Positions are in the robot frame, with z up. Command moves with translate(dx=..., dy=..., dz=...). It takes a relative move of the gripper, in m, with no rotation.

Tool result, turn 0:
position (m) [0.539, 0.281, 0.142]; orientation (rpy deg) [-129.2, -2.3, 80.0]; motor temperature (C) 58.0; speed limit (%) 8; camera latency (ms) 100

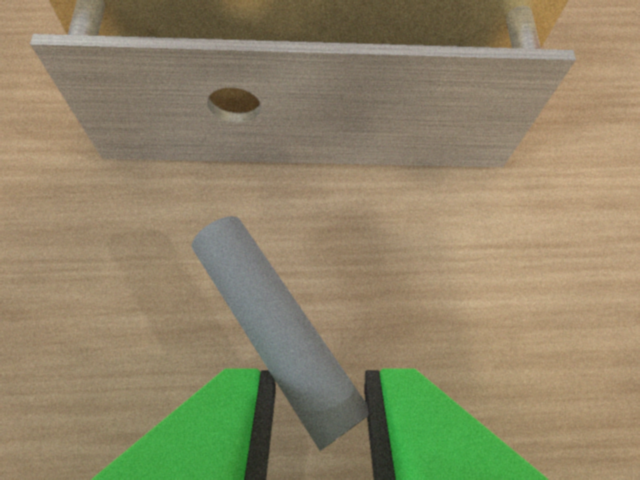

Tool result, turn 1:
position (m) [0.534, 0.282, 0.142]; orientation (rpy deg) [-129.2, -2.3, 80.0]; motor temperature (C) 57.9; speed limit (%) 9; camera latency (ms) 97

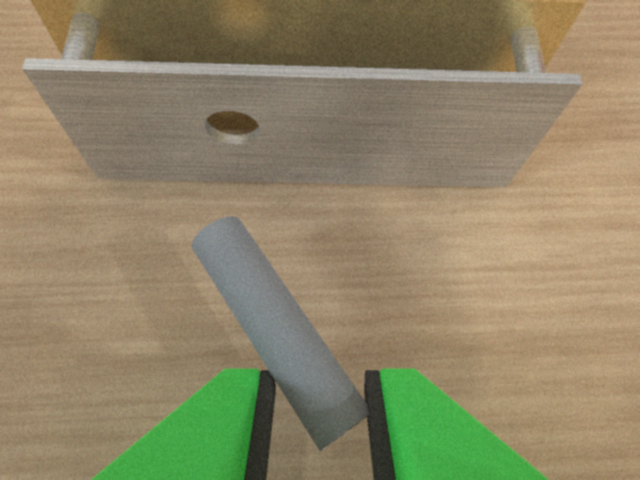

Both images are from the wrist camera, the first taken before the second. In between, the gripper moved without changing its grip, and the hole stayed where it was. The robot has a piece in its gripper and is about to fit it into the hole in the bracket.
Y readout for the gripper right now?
0.282
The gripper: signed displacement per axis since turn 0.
[-0.005, 0.001, 0.000]
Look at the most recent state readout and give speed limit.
9%
